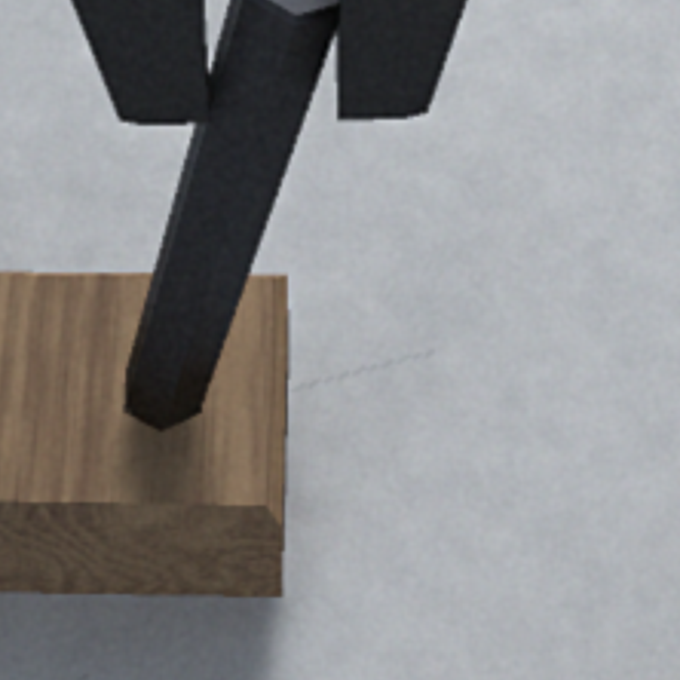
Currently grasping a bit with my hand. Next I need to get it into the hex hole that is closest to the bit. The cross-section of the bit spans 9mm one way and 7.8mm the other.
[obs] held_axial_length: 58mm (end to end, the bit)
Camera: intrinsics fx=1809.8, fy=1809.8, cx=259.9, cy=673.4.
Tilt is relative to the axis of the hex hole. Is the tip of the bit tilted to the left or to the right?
The tip is tilted to the left.

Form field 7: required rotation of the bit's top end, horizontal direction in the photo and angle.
Left, 14°

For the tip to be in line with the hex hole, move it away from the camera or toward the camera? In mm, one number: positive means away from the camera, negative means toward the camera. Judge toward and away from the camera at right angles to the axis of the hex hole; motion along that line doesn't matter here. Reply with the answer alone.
+1.5

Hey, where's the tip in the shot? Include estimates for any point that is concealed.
(161, 394)

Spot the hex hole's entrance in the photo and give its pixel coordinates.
(163, 393)

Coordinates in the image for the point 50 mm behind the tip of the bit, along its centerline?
(270, 53)

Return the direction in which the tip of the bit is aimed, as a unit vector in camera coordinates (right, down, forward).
[-0.22, 0.41, 0.88]

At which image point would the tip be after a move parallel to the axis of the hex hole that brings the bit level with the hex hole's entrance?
(163, 405)

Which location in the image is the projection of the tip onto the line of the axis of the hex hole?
(162, 382)
